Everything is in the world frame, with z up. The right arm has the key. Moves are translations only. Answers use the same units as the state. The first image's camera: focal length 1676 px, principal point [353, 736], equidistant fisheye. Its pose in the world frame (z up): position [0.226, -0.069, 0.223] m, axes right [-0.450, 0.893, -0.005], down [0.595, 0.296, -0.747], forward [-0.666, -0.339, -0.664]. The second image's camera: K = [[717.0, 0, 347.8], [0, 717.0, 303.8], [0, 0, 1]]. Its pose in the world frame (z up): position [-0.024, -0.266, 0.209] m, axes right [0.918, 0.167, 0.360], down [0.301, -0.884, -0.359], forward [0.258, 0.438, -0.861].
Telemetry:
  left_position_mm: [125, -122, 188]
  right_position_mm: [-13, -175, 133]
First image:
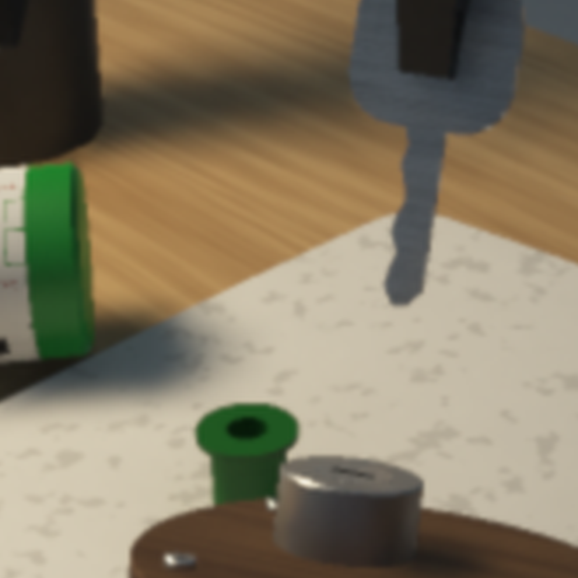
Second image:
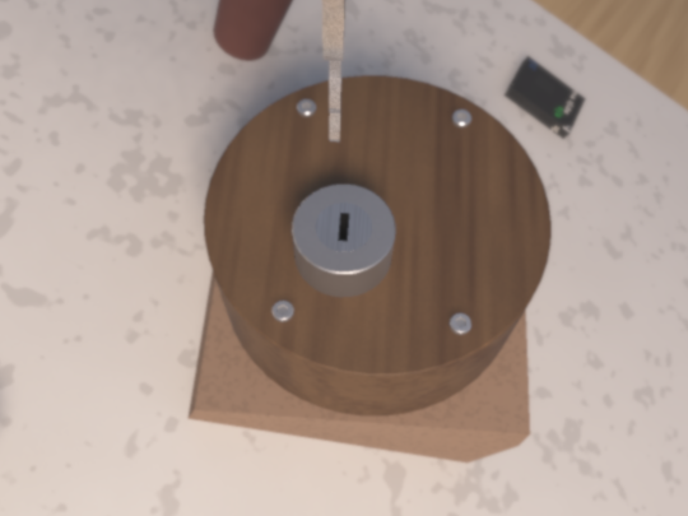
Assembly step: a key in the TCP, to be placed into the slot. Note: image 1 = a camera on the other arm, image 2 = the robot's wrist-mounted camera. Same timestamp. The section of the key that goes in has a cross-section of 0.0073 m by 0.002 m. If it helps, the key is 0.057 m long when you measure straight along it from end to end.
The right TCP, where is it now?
[-13, -175, 133]
